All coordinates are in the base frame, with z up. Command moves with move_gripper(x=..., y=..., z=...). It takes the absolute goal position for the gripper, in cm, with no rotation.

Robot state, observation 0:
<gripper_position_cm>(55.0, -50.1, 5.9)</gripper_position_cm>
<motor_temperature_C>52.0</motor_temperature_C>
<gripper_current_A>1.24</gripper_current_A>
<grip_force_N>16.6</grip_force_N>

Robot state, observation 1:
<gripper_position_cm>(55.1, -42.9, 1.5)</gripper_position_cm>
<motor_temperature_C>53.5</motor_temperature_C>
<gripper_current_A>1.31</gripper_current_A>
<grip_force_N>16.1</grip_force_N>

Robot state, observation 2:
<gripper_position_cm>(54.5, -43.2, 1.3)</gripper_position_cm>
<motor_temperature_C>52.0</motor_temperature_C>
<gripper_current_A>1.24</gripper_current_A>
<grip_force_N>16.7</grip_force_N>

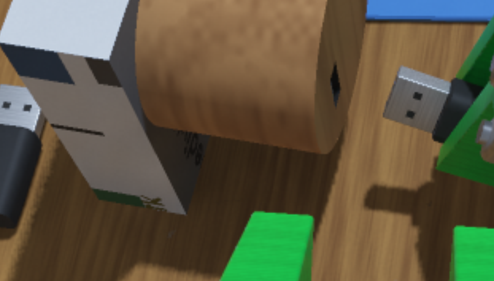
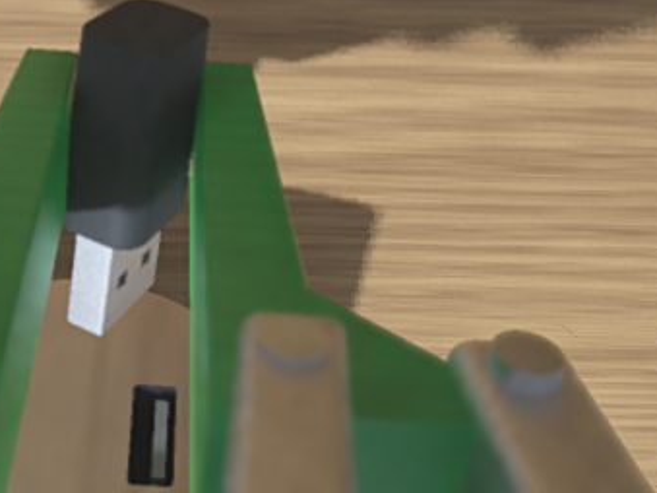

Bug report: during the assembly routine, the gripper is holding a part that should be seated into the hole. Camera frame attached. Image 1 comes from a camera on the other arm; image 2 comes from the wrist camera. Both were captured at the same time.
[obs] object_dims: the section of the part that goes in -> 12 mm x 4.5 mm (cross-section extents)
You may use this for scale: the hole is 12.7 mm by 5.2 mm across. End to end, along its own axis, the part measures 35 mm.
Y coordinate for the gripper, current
-43.2
